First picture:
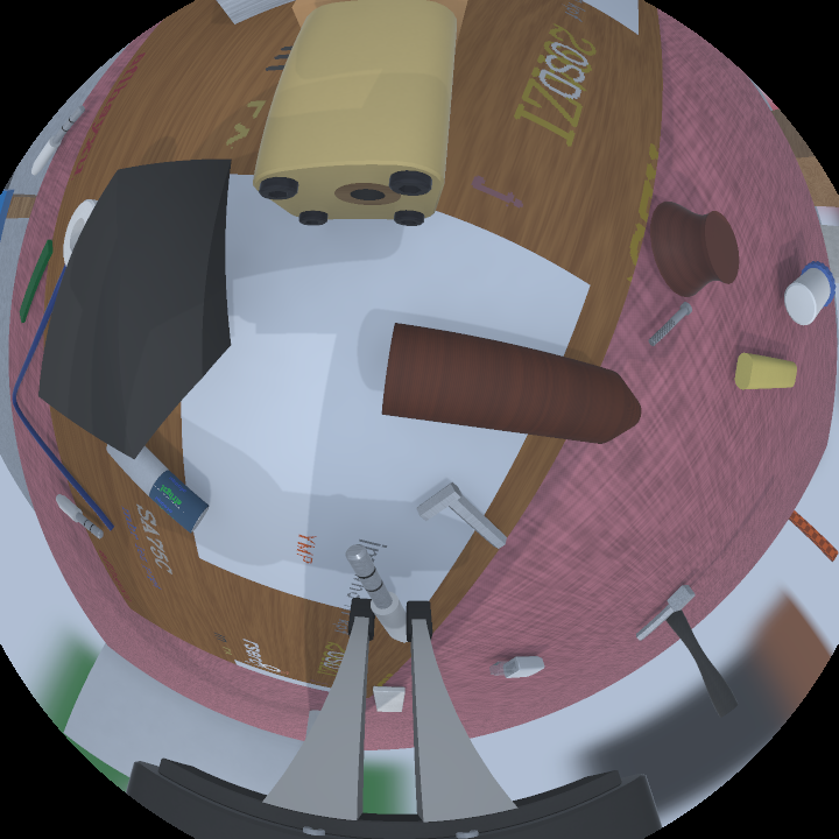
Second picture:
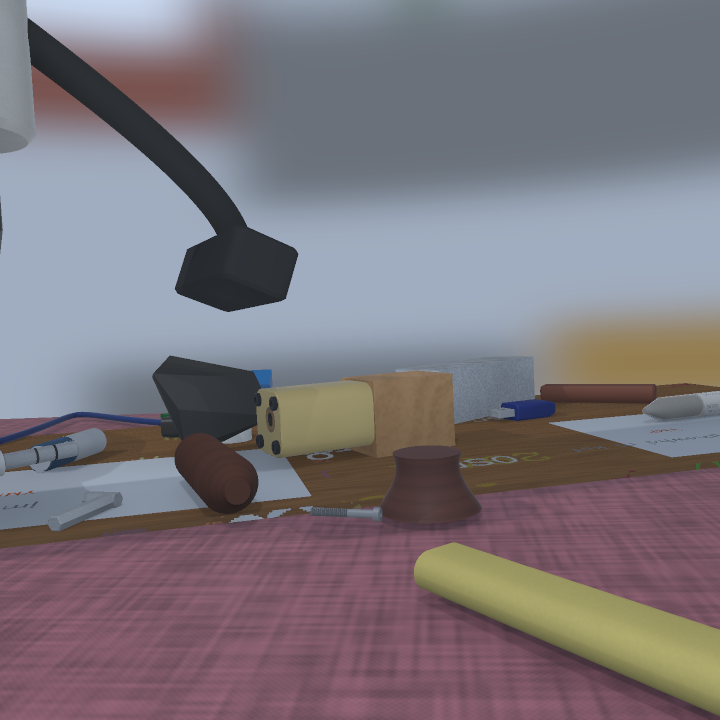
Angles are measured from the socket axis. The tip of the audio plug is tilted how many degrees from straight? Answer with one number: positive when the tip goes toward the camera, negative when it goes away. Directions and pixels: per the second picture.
-16.2°
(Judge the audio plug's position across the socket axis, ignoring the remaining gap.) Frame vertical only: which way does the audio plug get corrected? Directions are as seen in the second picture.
Toward the top
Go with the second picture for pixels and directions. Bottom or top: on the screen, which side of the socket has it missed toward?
bottom
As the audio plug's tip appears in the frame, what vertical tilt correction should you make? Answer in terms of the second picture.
Tip tilted down
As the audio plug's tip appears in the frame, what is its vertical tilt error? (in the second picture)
Tip tilted up
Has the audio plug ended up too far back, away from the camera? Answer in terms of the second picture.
Yes
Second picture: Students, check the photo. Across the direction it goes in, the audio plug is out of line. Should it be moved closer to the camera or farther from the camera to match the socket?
Closer
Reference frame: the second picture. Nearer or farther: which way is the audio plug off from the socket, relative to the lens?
Farther
